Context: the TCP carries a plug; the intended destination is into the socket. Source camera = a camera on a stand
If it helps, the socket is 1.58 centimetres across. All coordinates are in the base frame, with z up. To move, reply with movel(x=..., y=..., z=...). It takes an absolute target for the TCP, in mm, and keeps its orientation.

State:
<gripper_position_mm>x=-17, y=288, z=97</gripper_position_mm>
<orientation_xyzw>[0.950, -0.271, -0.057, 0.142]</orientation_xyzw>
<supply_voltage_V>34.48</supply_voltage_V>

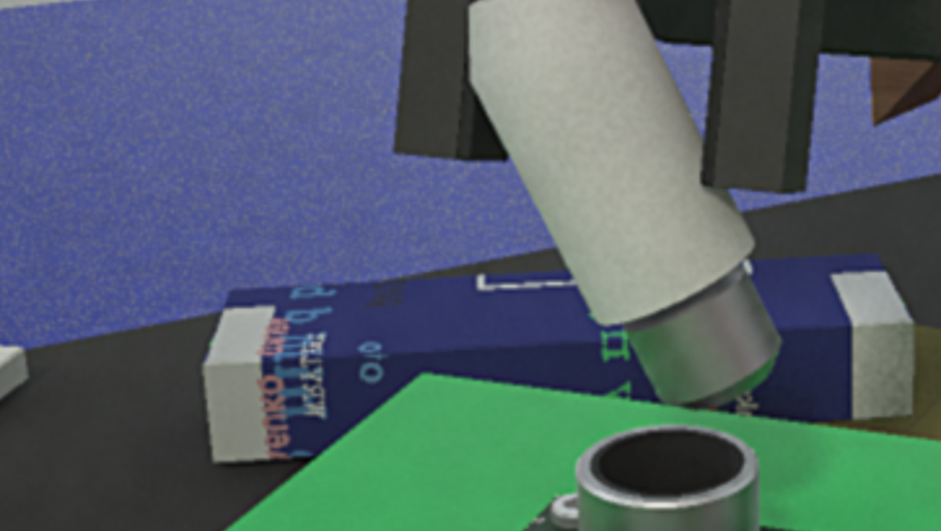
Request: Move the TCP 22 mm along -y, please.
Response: movel(x=-17, y=266, z=97)
